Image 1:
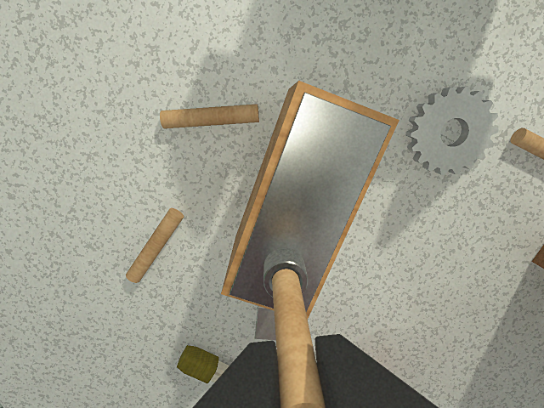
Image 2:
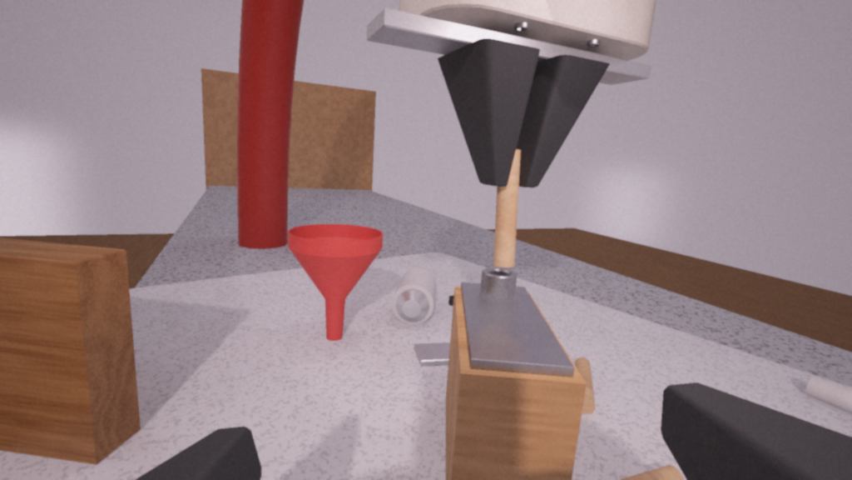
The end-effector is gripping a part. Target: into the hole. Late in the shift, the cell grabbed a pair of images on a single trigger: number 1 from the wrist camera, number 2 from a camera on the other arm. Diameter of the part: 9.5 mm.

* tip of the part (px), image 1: (285, 281)
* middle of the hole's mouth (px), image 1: (285, 282)
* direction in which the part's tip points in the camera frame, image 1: [-0.04, -0.33, 0.94]
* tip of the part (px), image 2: (503, 265)
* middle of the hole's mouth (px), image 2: (499, 272)
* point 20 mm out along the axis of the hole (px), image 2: (503, 230)
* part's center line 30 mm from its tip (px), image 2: (507, 199)
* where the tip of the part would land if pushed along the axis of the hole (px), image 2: (502, 273)
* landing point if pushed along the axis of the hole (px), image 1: (285, 275)
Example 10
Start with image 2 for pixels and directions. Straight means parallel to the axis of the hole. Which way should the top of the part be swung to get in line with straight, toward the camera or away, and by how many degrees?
Toward the camera, 2°
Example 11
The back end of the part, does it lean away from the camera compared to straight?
Yes
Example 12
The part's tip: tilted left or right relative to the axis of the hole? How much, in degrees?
right, 3°
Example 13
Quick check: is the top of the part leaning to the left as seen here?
Yes.
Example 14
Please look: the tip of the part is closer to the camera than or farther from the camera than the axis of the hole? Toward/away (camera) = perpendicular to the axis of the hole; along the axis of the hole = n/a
closer
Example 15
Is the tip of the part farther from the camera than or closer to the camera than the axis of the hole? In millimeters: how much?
closer, 2.3 mm
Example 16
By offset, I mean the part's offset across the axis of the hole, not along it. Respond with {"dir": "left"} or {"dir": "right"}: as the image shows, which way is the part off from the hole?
{"dir": "right"}
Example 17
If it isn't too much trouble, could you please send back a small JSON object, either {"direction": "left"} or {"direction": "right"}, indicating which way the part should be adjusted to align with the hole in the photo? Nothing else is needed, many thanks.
{"direction": "left"}
